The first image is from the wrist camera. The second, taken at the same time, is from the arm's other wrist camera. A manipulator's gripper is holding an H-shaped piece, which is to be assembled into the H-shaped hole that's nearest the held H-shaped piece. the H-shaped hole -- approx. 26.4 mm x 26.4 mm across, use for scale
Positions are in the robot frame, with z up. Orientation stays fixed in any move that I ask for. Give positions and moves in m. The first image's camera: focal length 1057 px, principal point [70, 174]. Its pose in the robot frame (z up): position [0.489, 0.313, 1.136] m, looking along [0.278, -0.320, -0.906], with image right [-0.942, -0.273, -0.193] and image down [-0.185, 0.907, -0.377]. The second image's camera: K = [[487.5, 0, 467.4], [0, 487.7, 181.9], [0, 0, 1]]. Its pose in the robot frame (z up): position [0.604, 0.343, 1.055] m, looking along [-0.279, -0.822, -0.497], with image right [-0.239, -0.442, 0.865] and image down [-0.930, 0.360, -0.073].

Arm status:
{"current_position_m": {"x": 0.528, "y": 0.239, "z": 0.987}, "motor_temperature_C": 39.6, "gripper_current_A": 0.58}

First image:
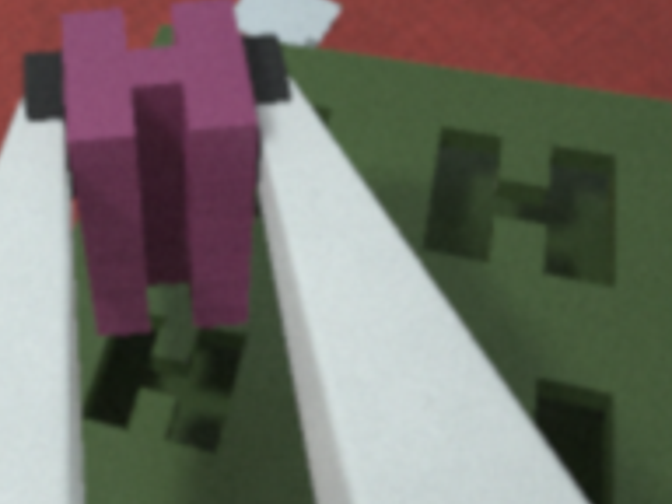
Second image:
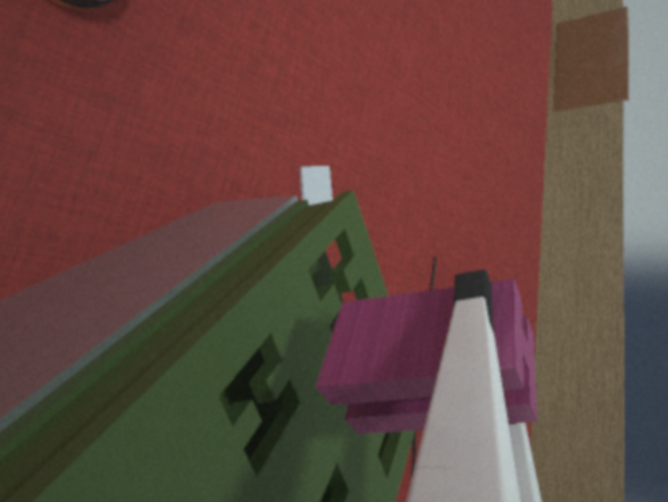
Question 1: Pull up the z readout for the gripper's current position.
0.987

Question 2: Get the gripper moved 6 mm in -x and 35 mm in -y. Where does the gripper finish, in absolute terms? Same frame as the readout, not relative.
{"x": 0.522, "y": 0.204, "z": 0.987}

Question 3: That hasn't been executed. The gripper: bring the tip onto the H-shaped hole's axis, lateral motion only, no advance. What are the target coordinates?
{"x": 0.526, "y": 0.246, "z": 0.990}
